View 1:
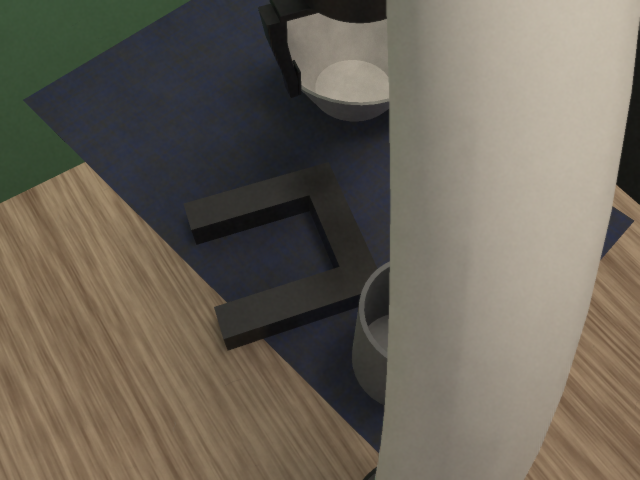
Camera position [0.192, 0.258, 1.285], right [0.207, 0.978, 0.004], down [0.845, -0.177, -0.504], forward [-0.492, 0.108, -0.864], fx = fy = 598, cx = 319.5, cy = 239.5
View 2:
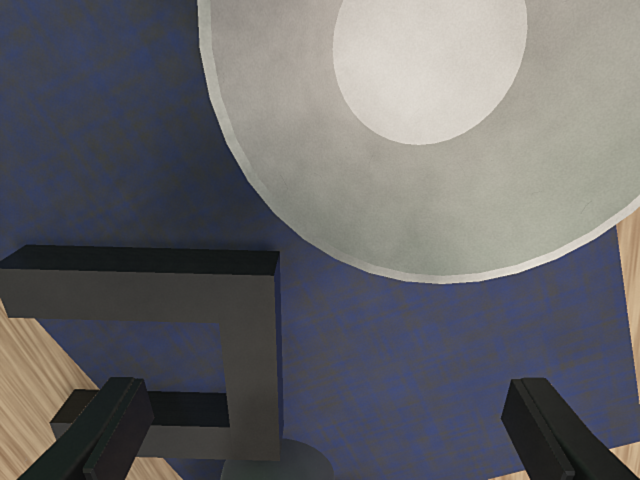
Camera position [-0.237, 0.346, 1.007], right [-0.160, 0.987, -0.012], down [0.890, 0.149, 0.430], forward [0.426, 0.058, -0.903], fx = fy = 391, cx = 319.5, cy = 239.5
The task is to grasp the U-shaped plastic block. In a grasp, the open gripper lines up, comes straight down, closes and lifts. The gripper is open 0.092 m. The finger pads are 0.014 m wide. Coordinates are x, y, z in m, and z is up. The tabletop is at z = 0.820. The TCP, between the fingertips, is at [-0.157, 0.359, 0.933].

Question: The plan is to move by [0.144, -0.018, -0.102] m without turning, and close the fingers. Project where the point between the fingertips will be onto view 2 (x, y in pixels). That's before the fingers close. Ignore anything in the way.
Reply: [261, 428]

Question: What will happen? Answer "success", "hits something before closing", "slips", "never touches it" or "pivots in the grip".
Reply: hits something before closing
